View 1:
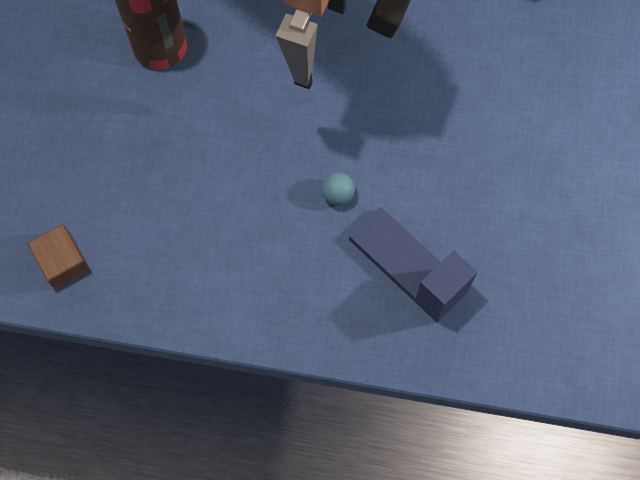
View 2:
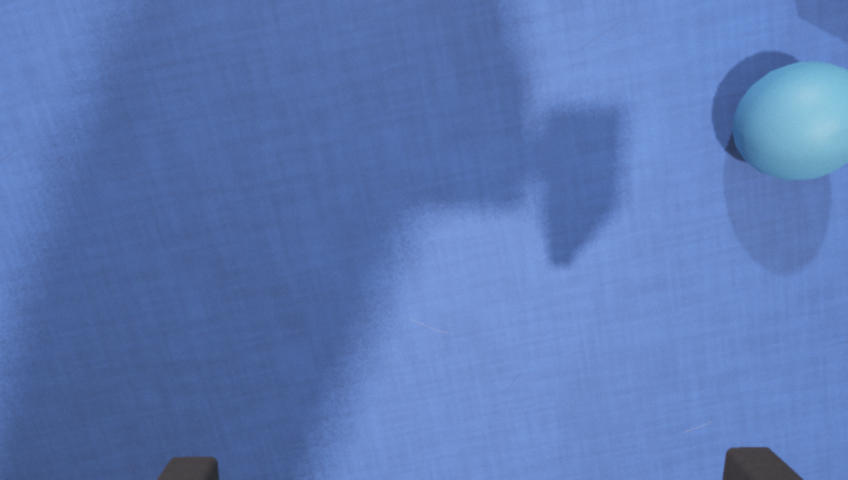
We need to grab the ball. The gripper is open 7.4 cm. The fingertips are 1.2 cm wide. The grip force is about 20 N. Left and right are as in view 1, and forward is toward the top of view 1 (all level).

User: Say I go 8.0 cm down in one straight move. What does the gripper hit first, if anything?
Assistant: Nothing
